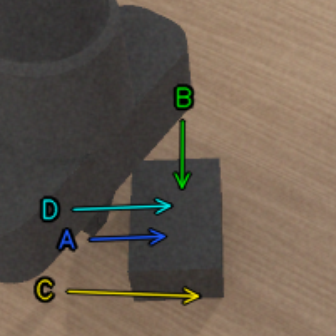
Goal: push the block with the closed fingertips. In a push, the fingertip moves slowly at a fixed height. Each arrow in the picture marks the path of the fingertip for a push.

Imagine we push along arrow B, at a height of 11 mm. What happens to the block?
It slides along with almost no turn.
